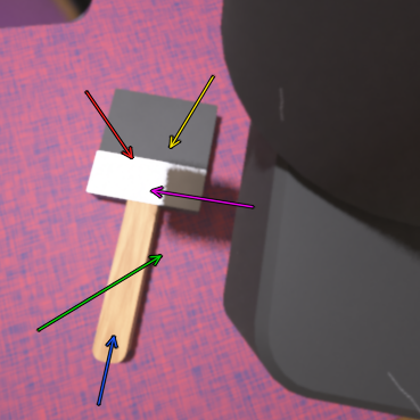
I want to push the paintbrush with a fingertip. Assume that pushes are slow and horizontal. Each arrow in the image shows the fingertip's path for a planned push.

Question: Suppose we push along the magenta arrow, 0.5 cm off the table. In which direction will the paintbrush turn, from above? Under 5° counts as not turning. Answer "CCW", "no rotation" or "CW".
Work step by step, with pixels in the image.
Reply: The push goes from [252, 206] to [152, 190].
In the image, it goes mostly left.
The center of mass is at [148, 188].
The push's line passes through the center of mass.
Pushing left, through the center of mass, slides it with almost no turn.
Answer: no rotation
